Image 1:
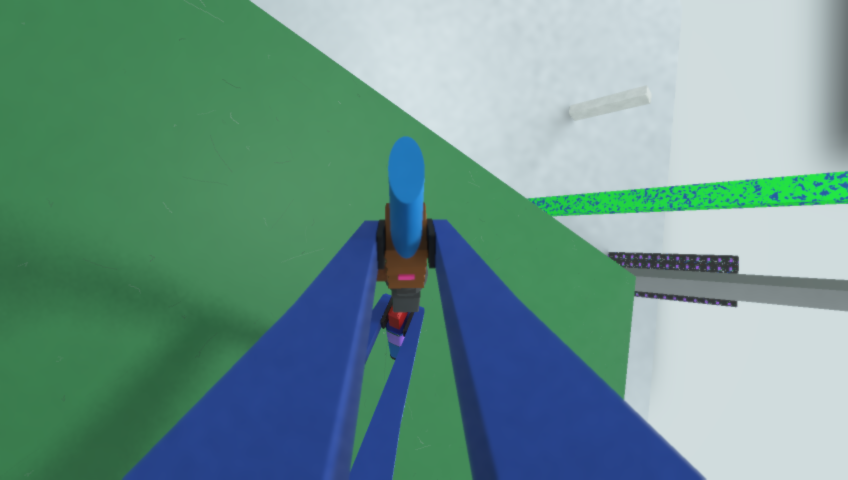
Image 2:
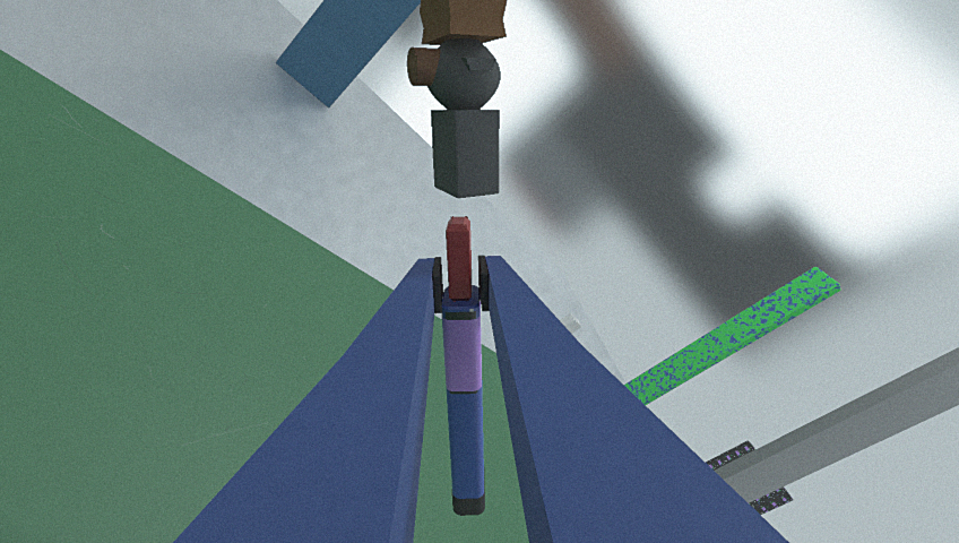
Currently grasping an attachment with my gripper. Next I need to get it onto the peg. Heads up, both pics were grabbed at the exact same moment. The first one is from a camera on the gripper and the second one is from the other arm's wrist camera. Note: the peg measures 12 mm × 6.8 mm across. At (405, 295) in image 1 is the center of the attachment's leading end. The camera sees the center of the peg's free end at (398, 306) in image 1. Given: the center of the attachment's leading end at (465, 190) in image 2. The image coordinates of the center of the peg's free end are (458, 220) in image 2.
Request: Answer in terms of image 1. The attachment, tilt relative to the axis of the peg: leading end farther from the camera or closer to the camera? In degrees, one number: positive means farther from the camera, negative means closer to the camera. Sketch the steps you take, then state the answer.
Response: Leading end at (405, 295)
50 mm back along its center line: (405, 253)
If it were straight, that would be at (405, 251)
The difference has a component of 2.2 px closer to the camera
At about 2.22 px/mm, that's 2.2 / 2.22 = 1.0 mm
Its back end leans asin(1.0 / 50) = 1° that way, so its leading end points farther from the camera
Final answer: +1
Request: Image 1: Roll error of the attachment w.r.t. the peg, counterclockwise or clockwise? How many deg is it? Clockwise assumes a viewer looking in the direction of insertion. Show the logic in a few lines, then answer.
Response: Across its leading end, its midline runs from (393, 295) to (418, 294)
Matched to the peg, that would run from (394, 290) to (417, 300)
So it's rolled about 26° counterclockwise
Final answer: Counterclockwise, 26°
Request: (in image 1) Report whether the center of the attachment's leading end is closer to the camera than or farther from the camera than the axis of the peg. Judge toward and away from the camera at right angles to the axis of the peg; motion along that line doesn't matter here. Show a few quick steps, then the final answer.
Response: Image 1: leading end at (405, 295), peg at (398, 306)
Image 2: leading end at (465, 190), peg at (458, 220)
Let g be the gap along the axis, d the offset away from image 1's camera, and s the offset to the right in image 1
s ≈ 4.1 mm
In image 1 it looks 5.4 mm out along the axis: 0.32 g + 0.95 d - 0.03 s = 5.4
In image 2 it looks 8.5 mm out along the axis: 0.97 g + 0.23 d + 0.1 s = 8.5
Solving: g = 7.6 mm, d = 3.3 mm
Final answer: Farther
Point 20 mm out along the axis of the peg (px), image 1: (397, 293)
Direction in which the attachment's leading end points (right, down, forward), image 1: [-0.05, 0.47, 0.88]
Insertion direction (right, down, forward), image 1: [-0.05, 0.48, 0.87]
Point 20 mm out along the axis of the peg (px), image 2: (455, 148)
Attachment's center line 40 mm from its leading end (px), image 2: (461, 34)
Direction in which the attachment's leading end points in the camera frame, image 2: [0.01, 0.92, 0.38]
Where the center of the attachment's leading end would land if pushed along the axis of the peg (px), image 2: (466, 215)
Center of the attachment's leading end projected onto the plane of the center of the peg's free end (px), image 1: (405, 300)
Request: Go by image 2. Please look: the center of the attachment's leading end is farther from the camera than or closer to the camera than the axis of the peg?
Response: Farther
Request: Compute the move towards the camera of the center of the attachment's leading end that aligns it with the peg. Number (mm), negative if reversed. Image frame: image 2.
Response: +4.7
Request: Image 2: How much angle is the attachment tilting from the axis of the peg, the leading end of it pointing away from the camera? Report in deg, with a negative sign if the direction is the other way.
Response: +1
